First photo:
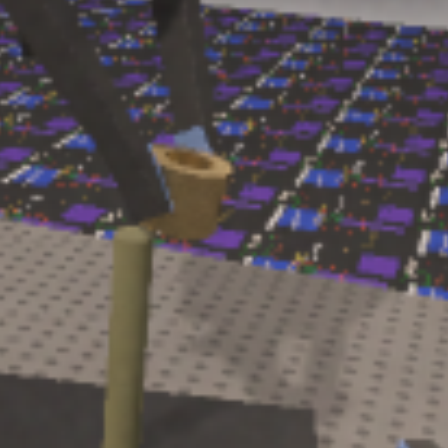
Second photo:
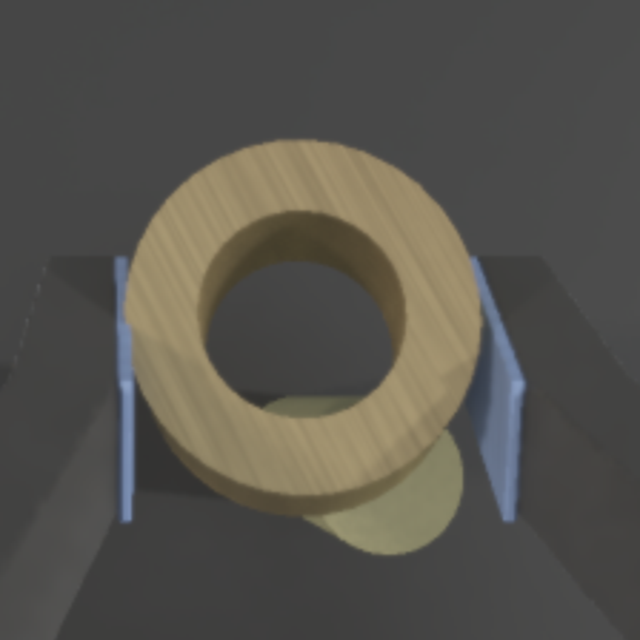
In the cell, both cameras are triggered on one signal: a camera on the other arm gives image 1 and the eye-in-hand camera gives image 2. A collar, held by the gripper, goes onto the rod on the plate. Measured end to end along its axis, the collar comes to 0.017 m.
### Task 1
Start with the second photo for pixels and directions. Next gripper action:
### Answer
Swing the collar's rear end 5 degrees right and 7 degrees toward the bottom of the picture, pivoting on its leading end. Move the collar 6.2 mm right and 8.1 mm toward the bottom of the picture. Then slide it straight on.
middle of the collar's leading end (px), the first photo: [174, 223]
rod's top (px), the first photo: [134, 234]
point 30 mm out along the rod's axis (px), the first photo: [141, 120]
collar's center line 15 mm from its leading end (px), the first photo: [188, 168]
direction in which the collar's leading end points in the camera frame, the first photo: [-0.18, 0.89, 0.41]
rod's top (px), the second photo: [386, 475]
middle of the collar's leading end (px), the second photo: [298, 353]
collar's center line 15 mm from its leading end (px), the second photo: [301, 318]
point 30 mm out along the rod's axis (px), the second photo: [457, 494]
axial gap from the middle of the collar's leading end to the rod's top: 3.5 mm
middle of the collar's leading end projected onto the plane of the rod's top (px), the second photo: [294, 354]
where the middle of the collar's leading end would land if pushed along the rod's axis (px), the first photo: [173, 235]
